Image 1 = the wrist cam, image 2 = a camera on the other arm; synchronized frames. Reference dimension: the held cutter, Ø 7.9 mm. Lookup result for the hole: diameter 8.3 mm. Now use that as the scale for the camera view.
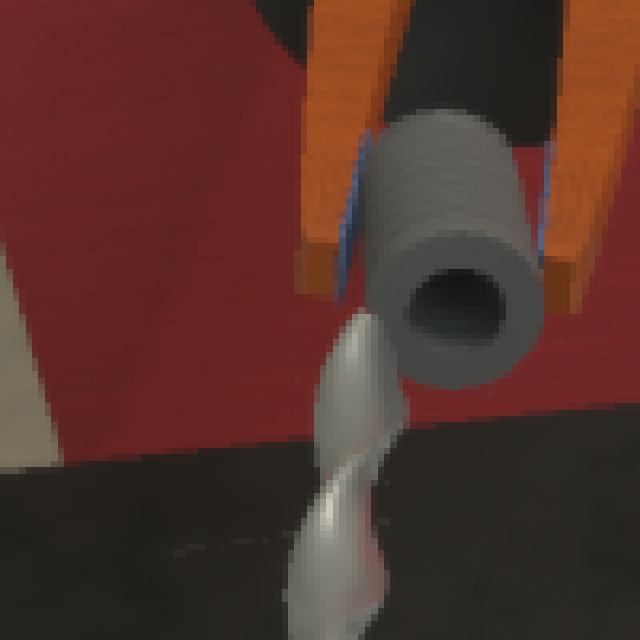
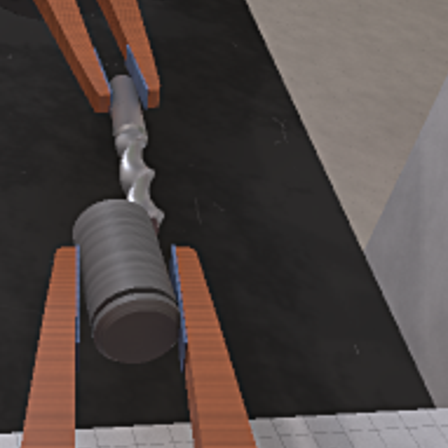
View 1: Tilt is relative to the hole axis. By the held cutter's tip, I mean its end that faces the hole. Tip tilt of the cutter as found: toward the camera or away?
As found, the tip is tilted 12° toward the camera.
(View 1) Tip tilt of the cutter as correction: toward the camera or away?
As correction, the tip should be tilted 12° away from the camera.
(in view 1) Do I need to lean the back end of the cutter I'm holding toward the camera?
Yes.
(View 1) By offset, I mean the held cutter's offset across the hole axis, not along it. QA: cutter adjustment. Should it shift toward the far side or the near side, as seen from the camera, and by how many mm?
Near side, 1.6 mm
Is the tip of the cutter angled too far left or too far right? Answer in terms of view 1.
Too far right
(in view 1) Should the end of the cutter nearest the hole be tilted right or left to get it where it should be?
left
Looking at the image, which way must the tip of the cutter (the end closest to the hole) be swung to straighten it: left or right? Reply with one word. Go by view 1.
left
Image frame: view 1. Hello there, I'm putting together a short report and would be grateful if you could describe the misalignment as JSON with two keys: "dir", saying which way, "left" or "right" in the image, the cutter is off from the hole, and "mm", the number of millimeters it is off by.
{"dir": "left", "mm": 7.5}
